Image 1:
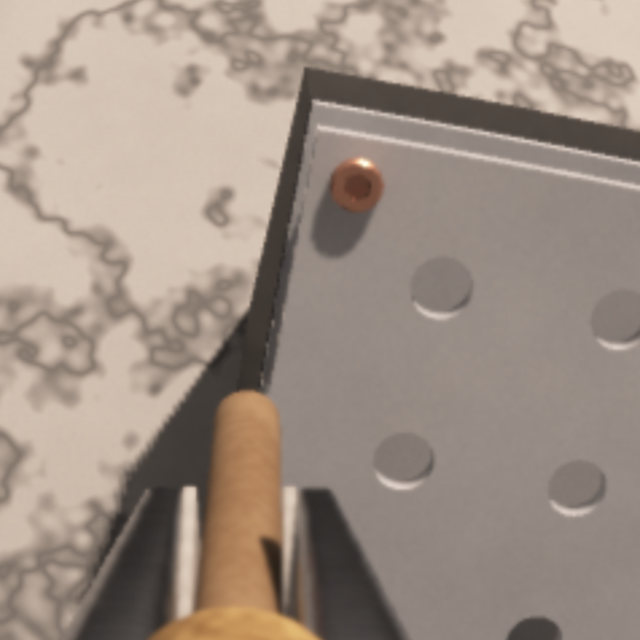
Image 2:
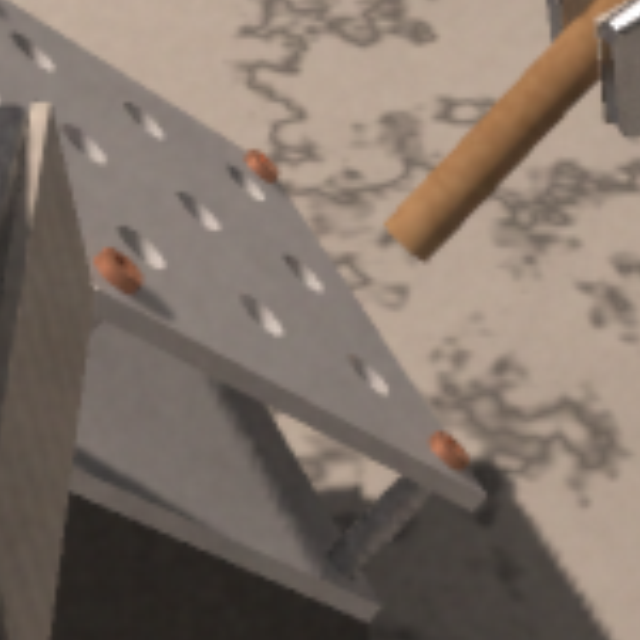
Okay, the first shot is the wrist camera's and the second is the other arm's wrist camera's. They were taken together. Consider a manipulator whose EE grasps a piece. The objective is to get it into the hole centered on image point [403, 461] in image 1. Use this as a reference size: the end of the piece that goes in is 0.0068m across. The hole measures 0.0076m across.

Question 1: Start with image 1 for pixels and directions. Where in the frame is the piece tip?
(247,421)
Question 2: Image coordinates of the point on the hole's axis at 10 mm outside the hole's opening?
(411,494)
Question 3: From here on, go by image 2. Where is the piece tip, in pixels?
(405,241)
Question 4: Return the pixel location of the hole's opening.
(260,314)
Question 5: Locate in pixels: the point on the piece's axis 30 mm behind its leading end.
(581,54)
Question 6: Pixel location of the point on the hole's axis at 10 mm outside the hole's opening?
(313,257)
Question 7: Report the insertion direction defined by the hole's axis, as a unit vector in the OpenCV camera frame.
[-0.68, 0.73, 0.07]
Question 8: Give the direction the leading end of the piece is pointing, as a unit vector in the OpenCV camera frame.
[-0.68, 0.73, 0.07]
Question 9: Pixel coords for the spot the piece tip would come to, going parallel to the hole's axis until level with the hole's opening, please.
(266,390)
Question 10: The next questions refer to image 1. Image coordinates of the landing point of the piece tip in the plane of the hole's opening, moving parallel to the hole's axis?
(250,348)
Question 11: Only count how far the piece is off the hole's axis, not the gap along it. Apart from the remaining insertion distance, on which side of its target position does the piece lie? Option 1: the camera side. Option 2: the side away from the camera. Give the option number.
1
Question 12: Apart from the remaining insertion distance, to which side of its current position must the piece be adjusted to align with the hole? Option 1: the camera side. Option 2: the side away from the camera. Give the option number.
2
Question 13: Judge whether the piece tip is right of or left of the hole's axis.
left
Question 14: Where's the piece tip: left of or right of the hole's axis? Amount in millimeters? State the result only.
left, 17 mm
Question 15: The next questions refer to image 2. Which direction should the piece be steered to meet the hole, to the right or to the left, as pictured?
It should be steered to the left.
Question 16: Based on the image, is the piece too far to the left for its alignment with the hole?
No
